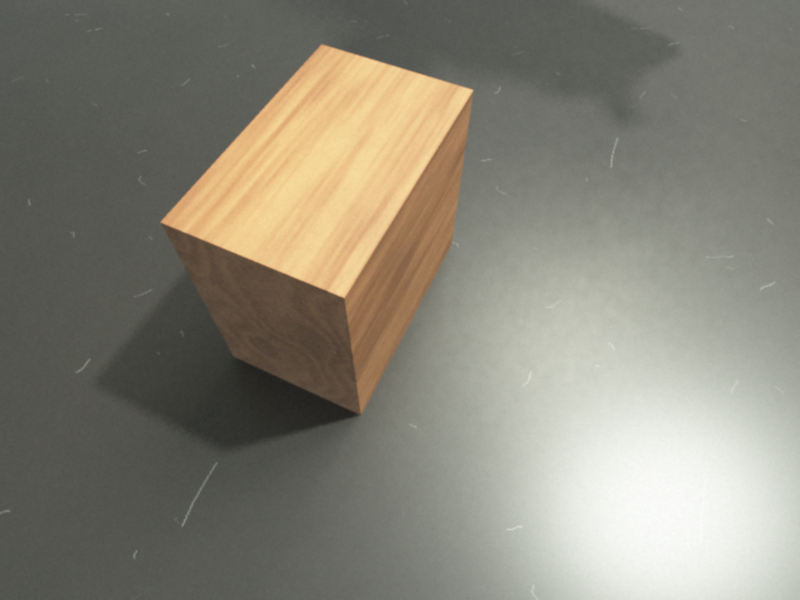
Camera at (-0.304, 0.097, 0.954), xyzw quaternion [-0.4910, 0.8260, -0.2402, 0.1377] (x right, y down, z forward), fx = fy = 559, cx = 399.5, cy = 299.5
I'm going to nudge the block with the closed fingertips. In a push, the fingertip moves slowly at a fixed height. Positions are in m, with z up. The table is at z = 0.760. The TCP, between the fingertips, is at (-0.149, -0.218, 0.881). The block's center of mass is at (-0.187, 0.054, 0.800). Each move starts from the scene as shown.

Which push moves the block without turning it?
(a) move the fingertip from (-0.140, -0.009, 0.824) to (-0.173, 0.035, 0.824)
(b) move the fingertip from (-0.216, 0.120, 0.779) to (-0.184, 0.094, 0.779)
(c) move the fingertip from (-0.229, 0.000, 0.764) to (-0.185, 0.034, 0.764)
(a)

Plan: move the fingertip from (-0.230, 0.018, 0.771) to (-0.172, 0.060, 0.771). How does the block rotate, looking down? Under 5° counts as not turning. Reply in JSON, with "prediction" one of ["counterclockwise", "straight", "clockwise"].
{"prediction": "counterclockwise"}
